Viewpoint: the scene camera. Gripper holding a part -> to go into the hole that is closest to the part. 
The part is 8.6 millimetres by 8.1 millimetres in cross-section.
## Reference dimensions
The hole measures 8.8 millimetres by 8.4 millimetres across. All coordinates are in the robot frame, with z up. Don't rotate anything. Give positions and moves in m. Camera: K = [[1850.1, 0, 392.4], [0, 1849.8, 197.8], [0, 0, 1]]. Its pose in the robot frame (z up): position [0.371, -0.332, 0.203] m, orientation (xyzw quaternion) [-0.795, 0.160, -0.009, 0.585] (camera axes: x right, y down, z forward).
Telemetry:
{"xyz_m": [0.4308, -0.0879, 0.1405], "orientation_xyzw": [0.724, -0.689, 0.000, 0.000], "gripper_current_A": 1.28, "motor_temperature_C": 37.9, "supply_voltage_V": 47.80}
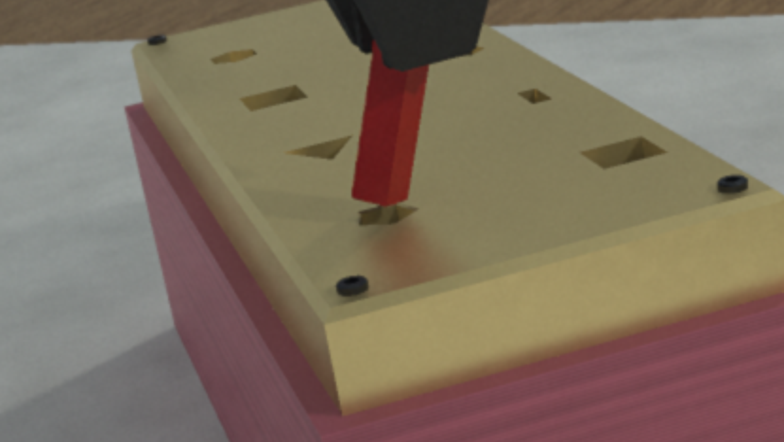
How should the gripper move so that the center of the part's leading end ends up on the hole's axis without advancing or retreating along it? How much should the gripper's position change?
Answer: [0.0006, -0.0007, 0.0000]
